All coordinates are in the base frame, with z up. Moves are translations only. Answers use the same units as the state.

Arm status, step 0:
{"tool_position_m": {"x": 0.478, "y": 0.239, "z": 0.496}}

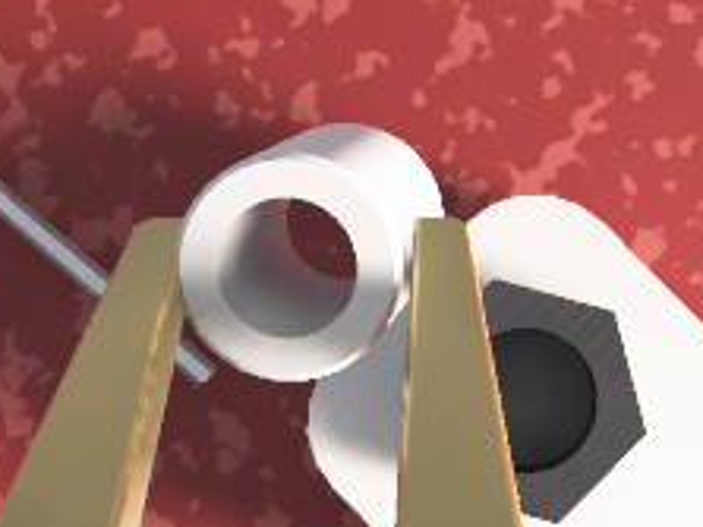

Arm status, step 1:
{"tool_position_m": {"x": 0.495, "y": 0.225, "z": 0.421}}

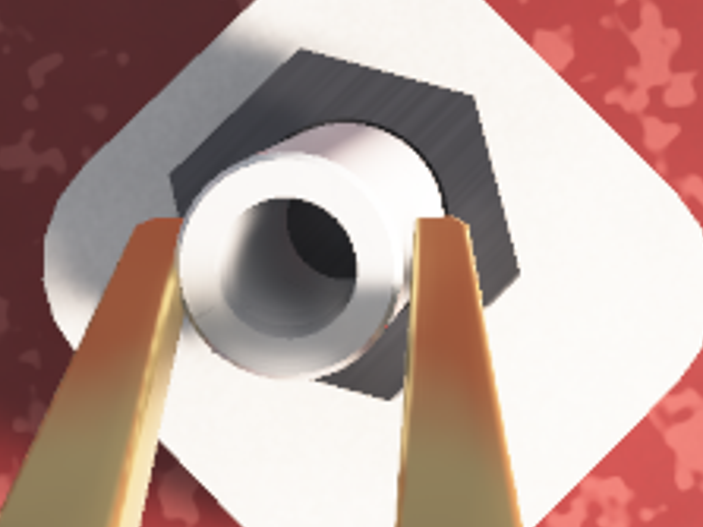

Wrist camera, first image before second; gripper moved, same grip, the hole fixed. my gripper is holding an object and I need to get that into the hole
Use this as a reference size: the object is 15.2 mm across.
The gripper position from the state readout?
{"x": 0.495, "y": 0.225, "z": 0.421}
